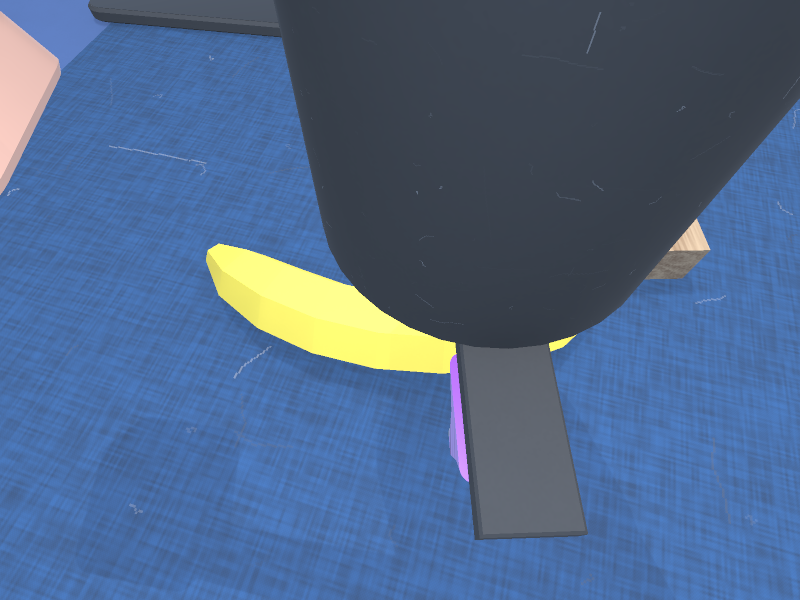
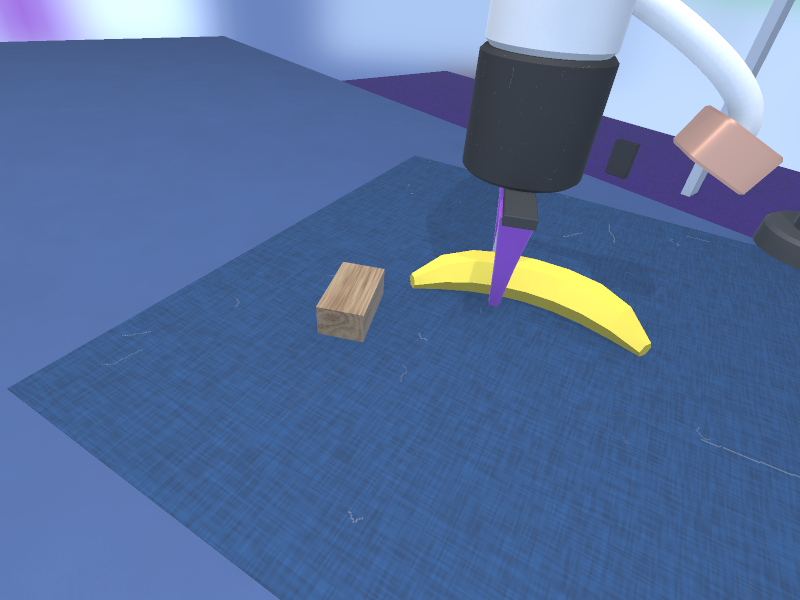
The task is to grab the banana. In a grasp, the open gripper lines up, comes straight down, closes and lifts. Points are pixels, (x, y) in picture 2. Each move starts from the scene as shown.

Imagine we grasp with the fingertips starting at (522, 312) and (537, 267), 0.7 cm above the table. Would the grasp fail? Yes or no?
No

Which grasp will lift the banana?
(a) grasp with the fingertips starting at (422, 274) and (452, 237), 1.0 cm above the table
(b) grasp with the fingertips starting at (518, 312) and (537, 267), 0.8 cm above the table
(b)

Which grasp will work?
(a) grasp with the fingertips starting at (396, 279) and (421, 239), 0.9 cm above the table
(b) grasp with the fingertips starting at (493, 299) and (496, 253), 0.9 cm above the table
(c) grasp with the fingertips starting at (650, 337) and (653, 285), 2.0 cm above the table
(b)

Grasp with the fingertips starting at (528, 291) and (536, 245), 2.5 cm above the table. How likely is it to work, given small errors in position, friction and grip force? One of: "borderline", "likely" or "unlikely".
borderline
